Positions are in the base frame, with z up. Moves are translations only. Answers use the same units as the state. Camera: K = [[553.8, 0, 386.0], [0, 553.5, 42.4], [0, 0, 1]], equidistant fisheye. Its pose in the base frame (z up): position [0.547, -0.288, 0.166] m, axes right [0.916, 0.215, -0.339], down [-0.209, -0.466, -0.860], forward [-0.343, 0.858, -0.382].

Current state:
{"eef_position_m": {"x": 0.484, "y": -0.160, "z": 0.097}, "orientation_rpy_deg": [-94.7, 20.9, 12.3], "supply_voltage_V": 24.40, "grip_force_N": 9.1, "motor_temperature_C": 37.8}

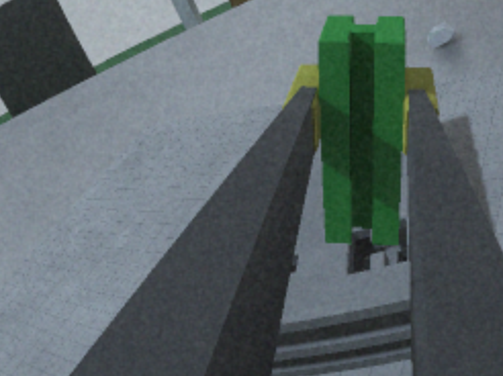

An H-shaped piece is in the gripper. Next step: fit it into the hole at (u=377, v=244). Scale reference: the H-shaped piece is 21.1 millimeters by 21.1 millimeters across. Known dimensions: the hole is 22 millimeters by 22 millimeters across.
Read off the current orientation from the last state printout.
[-94.7, 20.9, 12.3]
